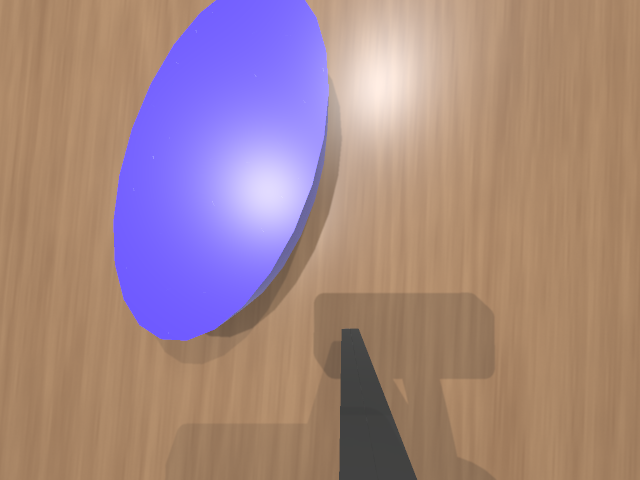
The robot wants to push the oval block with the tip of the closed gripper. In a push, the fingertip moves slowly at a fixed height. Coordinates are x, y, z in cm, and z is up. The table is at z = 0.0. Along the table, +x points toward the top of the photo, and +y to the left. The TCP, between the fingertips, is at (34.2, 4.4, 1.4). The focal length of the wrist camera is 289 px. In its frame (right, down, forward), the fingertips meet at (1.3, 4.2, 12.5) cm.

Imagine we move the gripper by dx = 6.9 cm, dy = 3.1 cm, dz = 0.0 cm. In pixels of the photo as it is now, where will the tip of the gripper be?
(279, 180)

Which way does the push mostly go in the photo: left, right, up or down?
up

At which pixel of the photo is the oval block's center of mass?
(234, 168)

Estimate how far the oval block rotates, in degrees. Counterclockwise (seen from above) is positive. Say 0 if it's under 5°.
12
